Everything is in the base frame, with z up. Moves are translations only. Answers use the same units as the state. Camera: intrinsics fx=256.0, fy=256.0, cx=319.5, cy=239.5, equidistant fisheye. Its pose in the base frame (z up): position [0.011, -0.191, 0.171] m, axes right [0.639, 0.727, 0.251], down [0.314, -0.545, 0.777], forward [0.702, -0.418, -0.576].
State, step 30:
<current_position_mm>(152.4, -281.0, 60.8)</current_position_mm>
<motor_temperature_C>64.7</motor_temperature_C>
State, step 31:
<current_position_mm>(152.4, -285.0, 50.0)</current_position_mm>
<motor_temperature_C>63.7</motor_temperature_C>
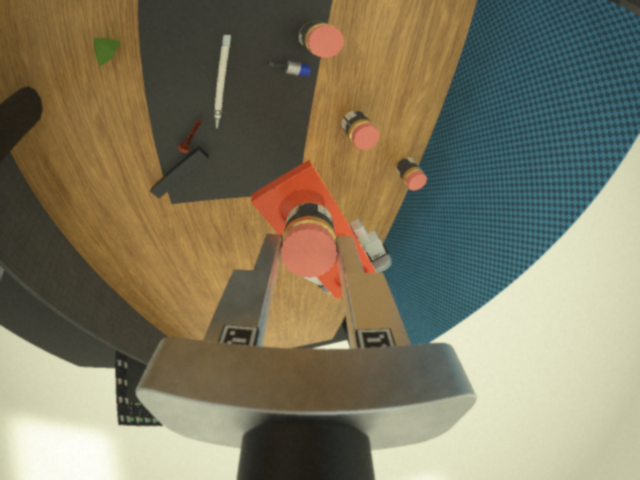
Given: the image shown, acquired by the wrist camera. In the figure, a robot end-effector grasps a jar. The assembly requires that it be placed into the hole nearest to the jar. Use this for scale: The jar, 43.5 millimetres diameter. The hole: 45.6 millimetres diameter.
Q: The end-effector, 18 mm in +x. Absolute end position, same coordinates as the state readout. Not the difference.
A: (170.4, -285.0, 50.0)
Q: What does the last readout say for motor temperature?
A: 63.7 C
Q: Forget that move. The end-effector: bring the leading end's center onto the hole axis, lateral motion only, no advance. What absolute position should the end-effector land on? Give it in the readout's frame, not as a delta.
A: (149.0, -287.1, 49.4)
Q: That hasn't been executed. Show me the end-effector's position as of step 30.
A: (152.4, -281.0, 60.8)
